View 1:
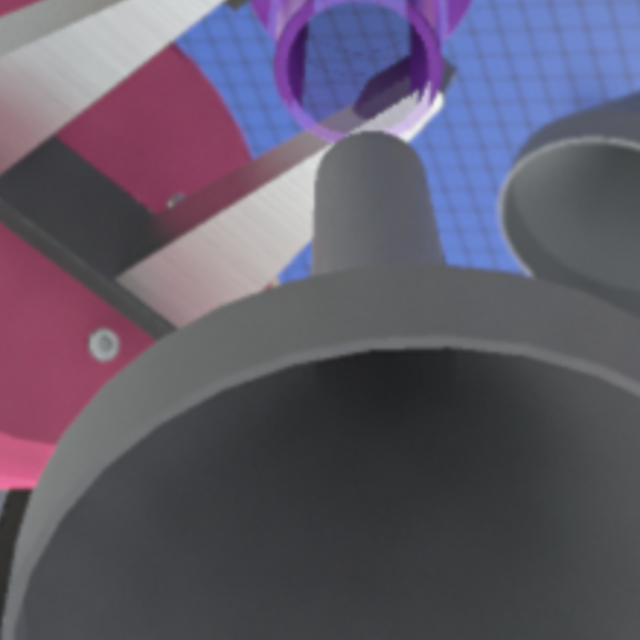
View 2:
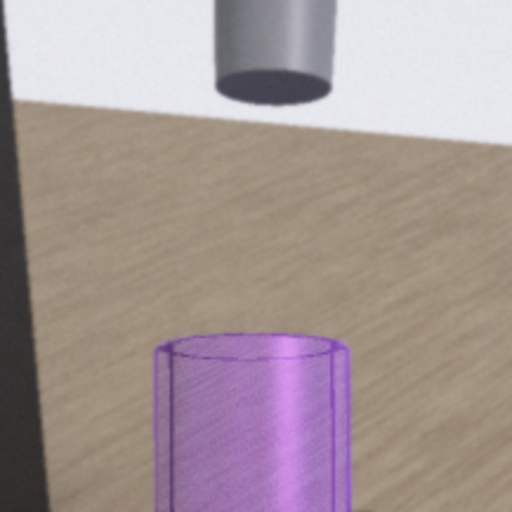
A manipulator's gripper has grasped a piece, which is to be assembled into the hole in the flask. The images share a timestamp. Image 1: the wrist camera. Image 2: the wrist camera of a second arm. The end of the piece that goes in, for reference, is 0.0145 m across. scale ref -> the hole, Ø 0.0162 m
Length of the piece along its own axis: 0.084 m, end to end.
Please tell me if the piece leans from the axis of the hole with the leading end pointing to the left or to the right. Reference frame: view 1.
Left

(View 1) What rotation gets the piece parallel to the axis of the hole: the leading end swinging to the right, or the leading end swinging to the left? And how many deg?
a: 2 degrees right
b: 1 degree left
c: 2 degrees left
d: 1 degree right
a

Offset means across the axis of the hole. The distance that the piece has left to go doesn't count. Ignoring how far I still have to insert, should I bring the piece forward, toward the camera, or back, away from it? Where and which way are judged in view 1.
I should bring it forward.

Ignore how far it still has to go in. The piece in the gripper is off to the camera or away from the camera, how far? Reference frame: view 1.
Away from the camera, 1.8 mm.

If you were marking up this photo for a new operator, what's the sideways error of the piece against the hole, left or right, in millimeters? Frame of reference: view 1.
Right, 1.6 mm

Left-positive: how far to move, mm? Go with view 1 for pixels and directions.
1.6 mm
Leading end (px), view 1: (370, 182)
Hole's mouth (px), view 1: (358, 69)
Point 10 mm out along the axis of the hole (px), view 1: (357, 105)
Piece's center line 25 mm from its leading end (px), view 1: (380, 297)
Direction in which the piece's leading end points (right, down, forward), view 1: [-0.02, -0.55, 0.83]
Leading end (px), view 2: (273, 88)
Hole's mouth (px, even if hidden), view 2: (251, 347)
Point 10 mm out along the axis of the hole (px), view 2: (250, 246)
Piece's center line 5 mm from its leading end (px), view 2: (274, 38)
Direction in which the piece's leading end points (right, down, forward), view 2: [-0.02, 1.00, -0.05]
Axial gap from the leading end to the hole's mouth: 25.6 mm
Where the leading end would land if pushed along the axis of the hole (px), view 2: (275, 346)
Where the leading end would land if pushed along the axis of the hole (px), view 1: (371, 84)

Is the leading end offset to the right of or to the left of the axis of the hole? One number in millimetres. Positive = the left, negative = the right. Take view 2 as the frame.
-2.4

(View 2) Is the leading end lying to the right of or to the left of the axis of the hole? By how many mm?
Right, 2.4 mm
